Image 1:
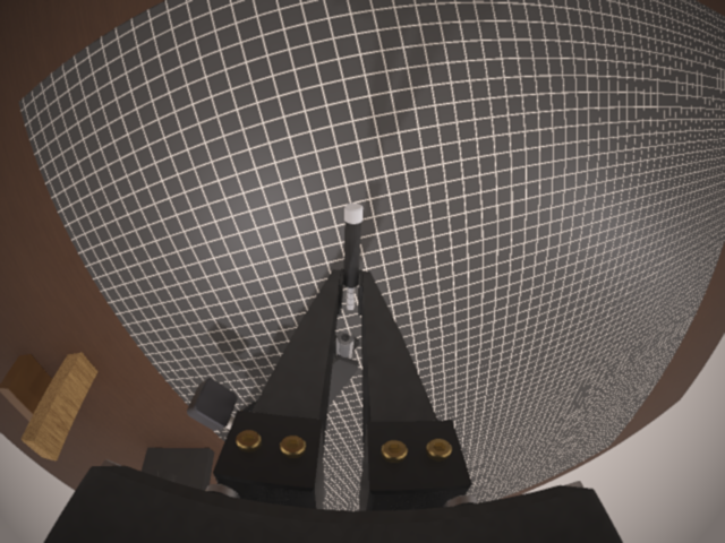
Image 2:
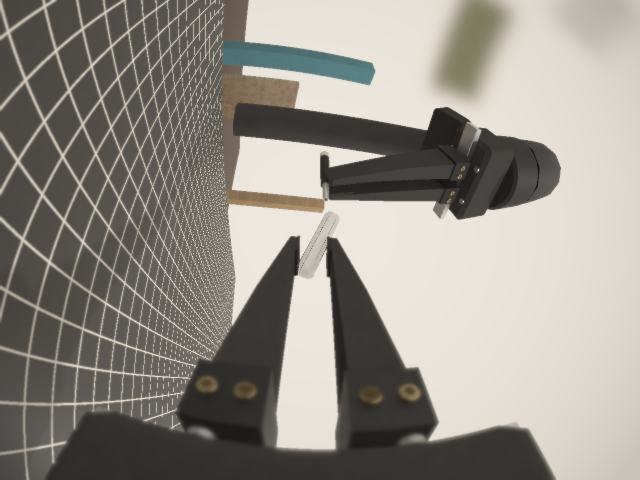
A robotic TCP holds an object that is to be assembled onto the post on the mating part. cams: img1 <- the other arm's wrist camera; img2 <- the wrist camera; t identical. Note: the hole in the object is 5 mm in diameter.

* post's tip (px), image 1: [350, 307]
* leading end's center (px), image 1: [345, 337]
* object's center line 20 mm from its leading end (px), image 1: [344, 349]
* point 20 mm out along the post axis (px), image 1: [349, 333]
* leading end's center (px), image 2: [332, 217]
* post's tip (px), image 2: [325, 199]
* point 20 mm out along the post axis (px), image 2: [326, 220]
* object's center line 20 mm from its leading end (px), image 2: [321, 239]
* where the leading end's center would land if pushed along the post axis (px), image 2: [331, 197]
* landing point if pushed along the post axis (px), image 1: [345, 311]

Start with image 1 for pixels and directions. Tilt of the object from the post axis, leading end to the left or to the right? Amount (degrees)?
1° right

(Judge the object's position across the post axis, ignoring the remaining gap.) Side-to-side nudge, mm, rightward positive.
2.3 mm

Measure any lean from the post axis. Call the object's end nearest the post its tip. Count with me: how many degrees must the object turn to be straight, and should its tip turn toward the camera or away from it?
20 degrees, away from the camera.

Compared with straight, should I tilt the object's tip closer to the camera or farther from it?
Farther from the camera.

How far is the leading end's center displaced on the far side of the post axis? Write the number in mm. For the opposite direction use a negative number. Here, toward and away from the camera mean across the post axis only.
-3.1

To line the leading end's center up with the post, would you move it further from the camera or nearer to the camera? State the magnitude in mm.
3.1 mm further

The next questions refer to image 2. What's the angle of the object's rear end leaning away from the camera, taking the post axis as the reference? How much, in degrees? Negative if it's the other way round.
-5
